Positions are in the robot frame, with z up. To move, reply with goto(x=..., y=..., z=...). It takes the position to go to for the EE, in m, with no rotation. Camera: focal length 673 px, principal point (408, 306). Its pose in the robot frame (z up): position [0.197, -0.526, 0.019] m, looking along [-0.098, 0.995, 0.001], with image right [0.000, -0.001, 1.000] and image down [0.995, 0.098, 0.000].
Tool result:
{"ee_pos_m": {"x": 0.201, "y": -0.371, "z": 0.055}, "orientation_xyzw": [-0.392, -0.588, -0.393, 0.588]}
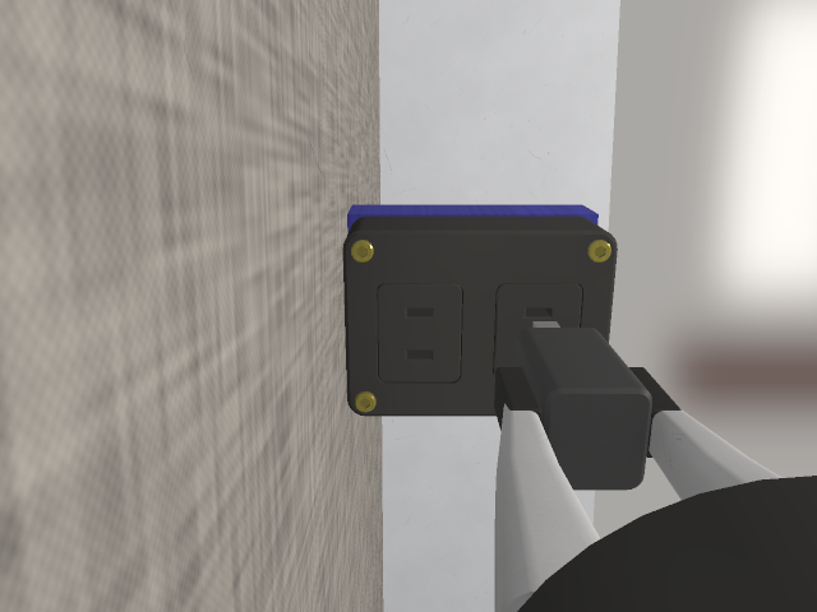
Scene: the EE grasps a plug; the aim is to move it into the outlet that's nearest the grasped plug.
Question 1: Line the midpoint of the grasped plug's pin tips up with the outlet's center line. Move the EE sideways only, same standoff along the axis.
goto(x=0.201, y=-0.371, z=0.055)
